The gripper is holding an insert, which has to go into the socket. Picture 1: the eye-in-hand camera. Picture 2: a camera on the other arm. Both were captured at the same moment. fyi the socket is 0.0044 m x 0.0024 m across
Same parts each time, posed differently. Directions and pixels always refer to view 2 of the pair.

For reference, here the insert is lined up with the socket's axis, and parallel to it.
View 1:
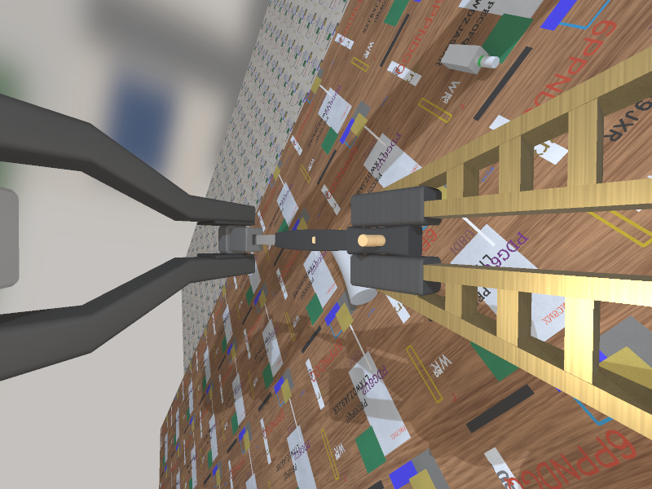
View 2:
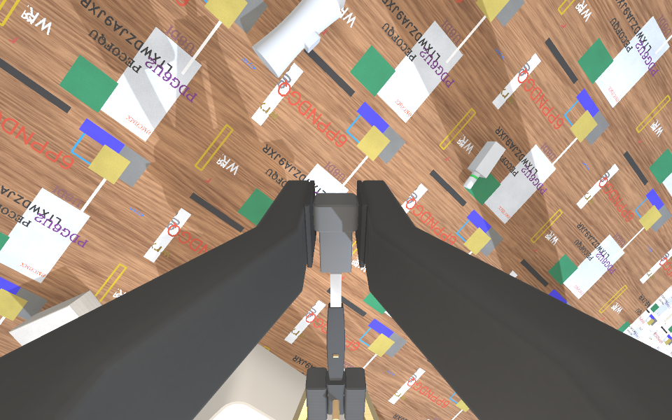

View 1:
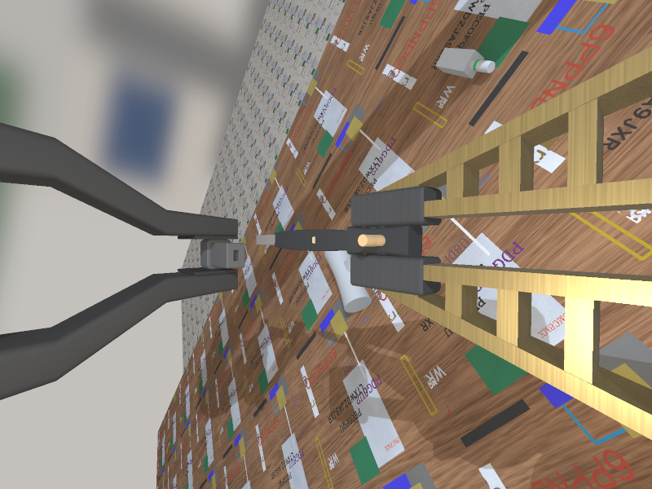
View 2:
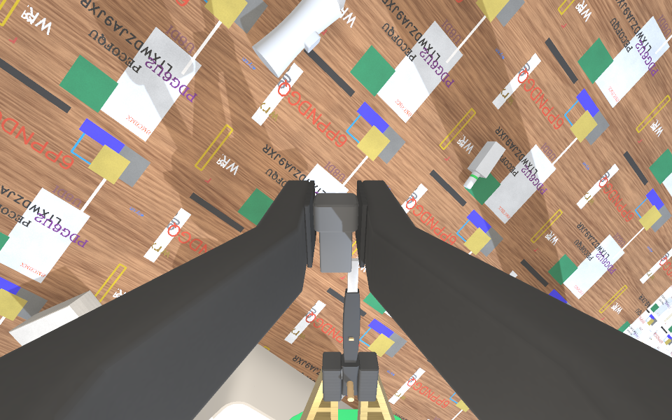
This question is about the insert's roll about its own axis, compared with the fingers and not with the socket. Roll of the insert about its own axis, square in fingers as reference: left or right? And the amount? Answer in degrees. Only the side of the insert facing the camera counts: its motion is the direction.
0 deg

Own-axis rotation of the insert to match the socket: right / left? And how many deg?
0 deg

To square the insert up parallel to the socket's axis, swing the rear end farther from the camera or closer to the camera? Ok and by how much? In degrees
0 deg

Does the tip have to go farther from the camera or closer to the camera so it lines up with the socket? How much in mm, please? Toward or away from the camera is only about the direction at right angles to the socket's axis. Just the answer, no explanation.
closer, 8.5 mm

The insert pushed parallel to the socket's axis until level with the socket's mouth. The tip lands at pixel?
[353, 252]

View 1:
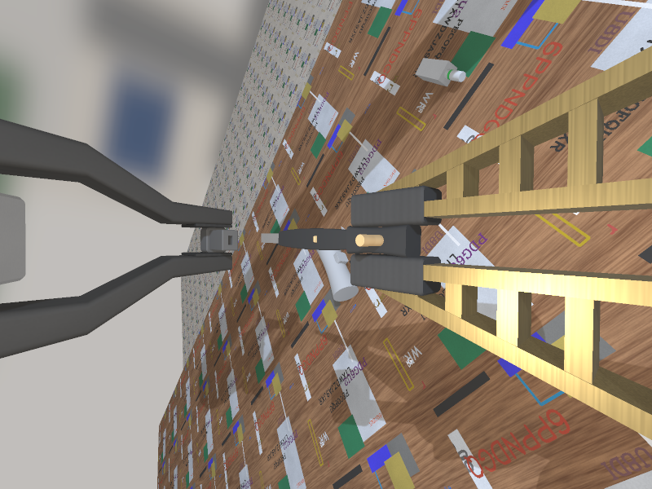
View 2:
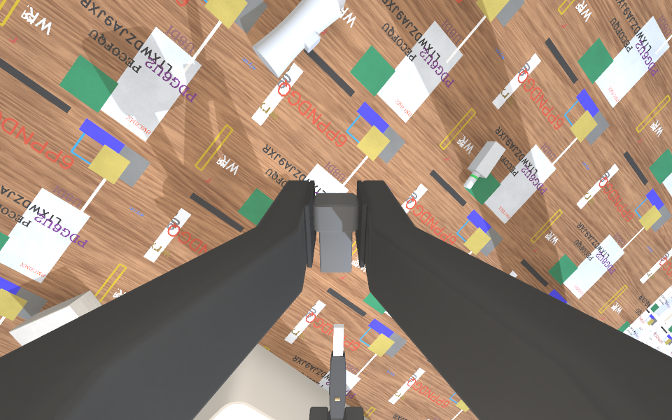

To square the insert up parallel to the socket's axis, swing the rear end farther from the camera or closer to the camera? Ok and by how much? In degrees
farther, 2 deg

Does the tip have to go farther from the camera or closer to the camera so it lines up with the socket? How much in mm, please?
closer, 1.0 mm

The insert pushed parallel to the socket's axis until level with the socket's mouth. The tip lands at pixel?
[339, 264]

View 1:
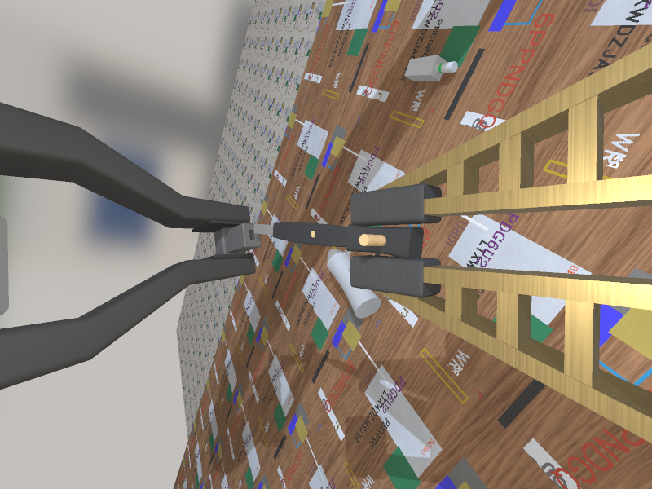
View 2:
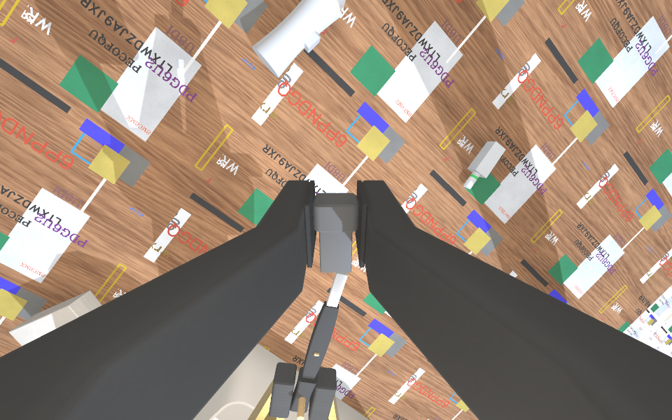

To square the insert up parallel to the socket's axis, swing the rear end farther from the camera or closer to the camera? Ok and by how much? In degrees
0 deg

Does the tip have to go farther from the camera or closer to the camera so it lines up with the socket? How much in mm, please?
closer, 0.1 mm

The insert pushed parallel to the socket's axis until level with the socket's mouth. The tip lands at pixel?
[342, 265]

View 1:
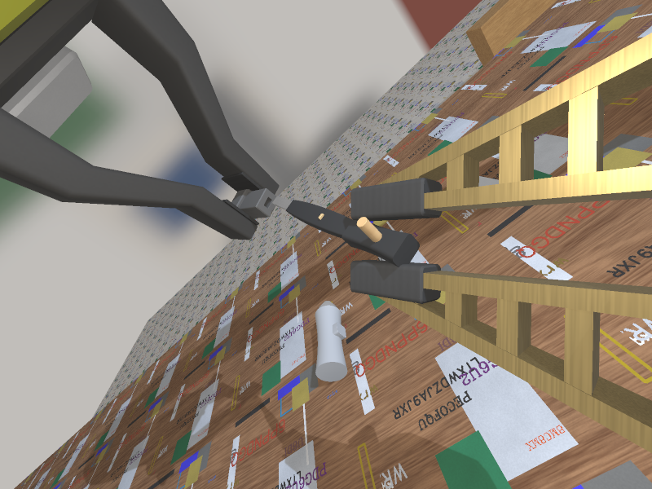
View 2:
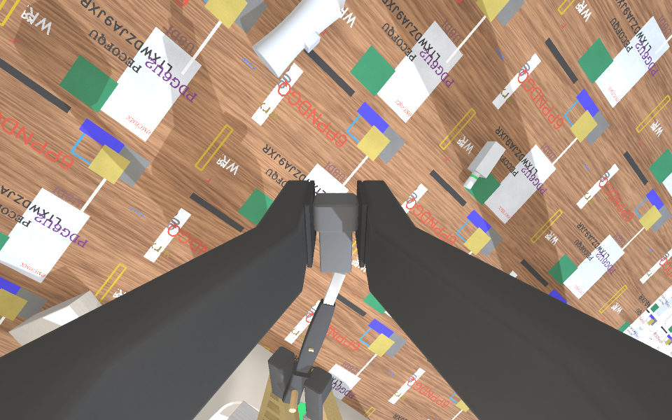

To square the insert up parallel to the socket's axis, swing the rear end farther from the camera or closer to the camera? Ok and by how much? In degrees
closer, 1 deg

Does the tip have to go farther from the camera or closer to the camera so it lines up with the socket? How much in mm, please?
closer, 1.2 mm

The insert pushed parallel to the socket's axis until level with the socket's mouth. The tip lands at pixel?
[340, 263]
